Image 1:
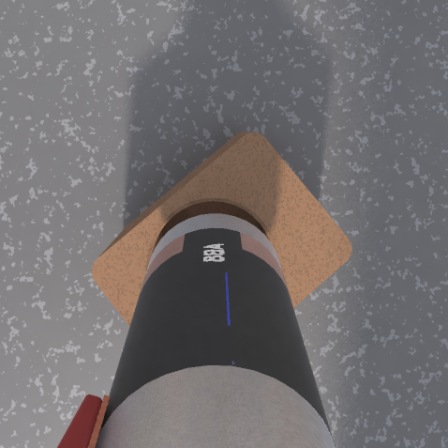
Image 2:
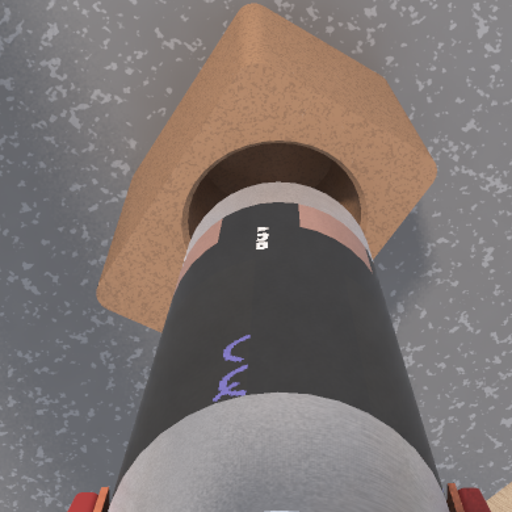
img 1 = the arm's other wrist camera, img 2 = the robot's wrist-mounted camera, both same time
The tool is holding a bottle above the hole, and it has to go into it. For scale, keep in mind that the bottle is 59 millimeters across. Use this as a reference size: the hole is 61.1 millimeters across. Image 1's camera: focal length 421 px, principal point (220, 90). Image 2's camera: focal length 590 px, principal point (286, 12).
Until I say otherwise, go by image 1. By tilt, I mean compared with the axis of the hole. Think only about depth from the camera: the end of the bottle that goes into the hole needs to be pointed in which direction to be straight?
Away from the camera

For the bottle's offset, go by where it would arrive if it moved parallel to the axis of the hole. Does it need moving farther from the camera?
Yes.

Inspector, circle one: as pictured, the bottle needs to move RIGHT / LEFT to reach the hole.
Left

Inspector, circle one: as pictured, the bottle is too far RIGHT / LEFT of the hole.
Right

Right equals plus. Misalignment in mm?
0.8 mm
